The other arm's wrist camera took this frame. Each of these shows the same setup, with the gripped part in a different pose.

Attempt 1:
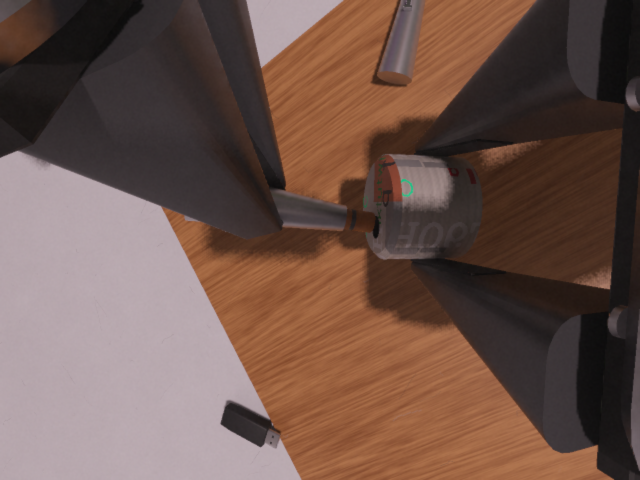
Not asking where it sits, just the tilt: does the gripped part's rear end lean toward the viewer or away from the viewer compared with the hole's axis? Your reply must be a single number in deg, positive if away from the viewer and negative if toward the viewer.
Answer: 0
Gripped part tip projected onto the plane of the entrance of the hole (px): (376, 222)

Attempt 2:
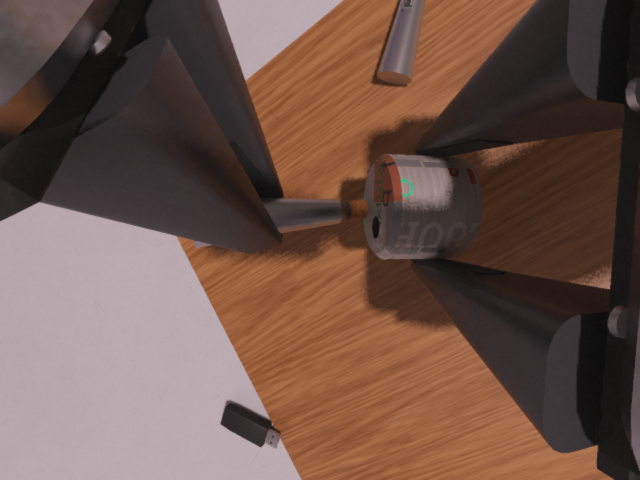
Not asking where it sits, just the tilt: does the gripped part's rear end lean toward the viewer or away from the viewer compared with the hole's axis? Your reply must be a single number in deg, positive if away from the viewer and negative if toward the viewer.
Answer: -4
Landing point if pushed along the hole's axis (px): (367, 209)

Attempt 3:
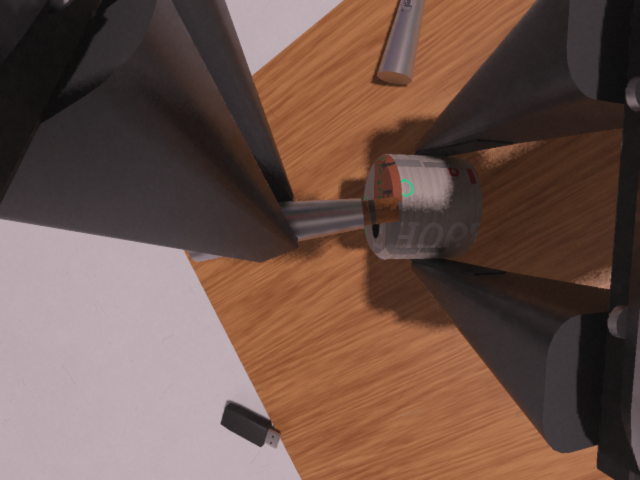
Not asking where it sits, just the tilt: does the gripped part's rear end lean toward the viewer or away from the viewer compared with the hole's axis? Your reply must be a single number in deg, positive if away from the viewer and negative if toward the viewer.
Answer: 15
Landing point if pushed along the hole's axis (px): (401, 208)
